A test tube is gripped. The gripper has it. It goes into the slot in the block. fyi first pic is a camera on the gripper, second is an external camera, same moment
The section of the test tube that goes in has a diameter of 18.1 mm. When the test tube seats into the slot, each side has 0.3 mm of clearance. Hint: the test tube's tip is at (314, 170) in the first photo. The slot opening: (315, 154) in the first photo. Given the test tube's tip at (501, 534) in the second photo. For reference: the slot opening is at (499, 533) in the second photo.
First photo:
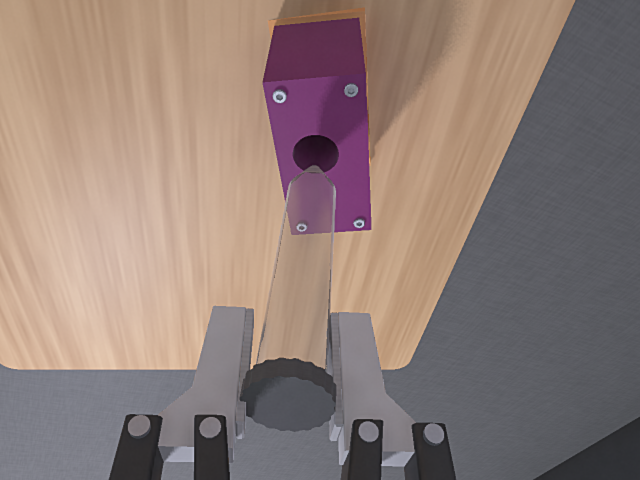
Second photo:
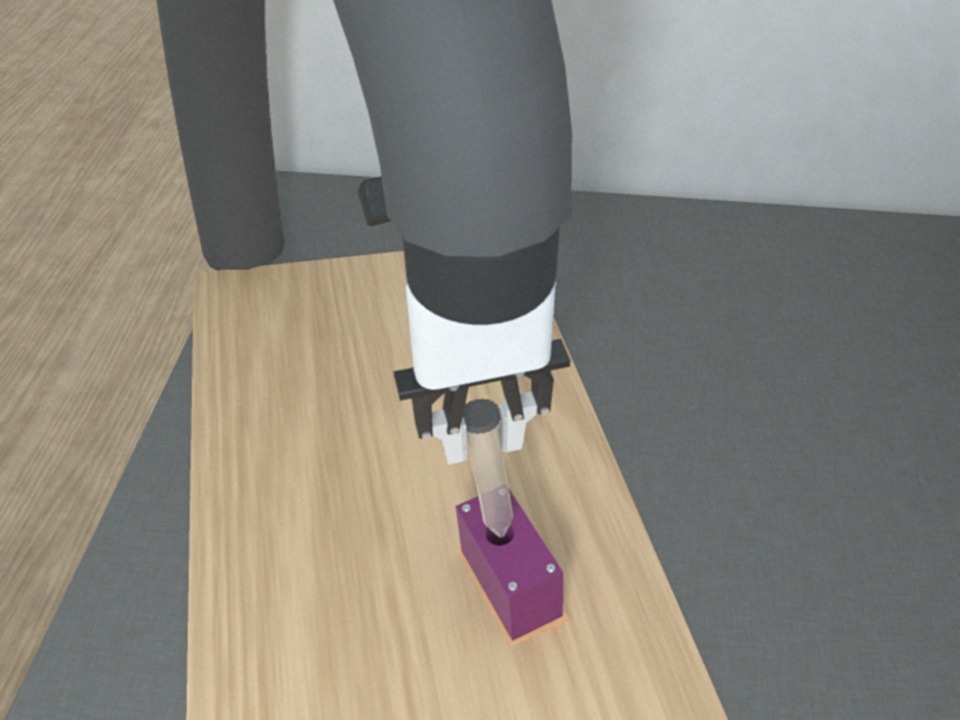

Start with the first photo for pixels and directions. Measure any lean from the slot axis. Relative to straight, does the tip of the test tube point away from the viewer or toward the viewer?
away

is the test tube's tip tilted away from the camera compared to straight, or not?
yes

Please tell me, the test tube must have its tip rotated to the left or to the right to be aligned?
To the left.

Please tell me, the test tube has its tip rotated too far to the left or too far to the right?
Too far to the right.

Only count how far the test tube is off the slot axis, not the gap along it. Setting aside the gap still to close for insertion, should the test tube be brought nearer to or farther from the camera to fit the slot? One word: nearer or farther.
nearer

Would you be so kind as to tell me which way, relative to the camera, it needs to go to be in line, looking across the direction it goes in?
Toward the camera
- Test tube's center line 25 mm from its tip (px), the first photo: (310, 206)
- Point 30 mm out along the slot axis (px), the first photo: (314, 202)
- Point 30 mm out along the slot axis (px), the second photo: (497, 505)
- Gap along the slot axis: 4.9 mm
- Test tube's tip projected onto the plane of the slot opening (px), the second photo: (501, 538)
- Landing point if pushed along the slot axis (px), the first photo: (314, 163)

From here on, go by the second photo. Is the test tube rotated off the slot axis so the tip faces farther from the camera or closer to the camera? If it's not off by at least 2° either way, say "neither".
Closer
